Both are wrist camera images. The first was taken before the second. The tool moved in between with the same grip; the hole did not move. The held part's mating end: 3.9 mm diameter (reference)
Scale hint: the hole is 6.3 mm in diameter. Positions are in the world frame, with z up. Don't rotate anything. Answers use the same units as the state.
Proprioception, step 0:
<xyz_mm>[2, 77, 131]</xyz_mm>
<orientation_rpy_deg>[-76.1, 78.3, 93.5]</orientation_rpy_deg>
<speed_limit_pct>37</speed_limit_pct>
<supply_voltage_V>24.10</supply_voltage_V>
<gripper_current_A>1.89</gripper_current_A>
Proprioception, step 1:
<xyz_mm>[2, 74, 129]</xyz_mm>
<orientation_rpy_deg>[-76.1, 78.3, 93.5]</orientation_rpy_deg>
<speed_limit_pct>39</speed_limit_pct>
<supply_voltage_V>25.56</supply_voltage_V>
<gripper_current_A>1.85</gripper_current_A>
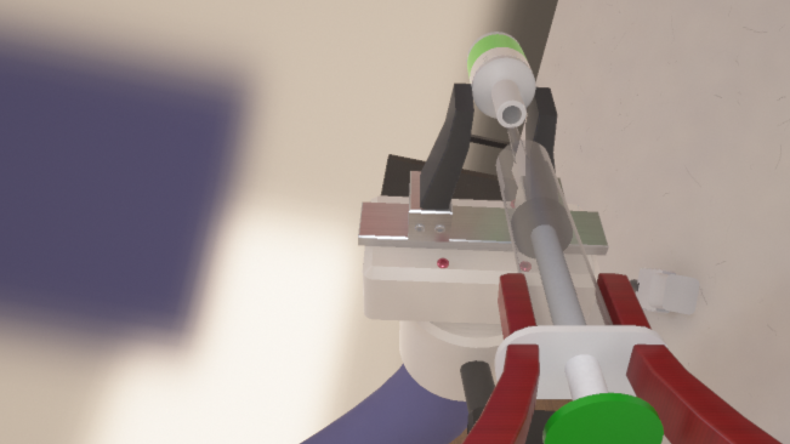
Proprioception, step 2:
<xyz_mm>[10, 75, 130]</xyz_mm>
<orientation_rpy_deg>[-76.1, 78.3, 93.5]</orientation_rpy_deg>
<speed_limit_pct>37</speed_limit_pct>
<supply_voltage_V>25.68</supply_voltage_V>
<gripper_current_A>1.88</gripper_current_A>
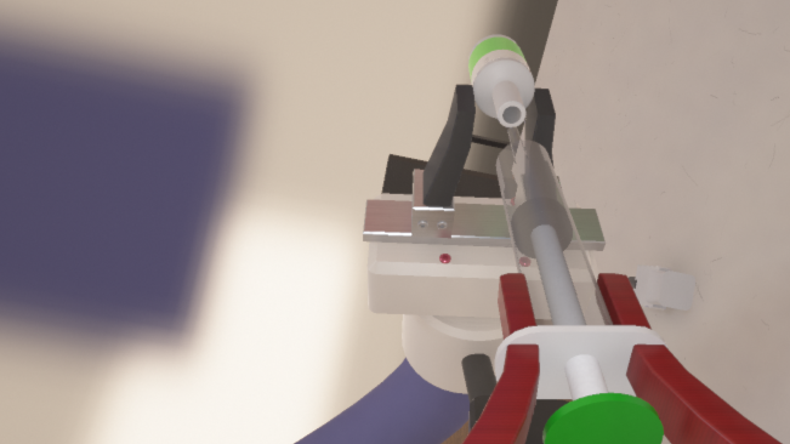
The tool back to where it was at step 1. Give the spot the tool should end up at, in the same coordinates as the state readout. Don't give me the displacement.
[2, 74, 129]
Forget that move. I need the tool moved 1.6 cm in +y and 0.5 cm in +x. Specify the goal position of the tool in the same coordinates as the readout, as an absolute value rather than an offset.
[15, 91, 130]
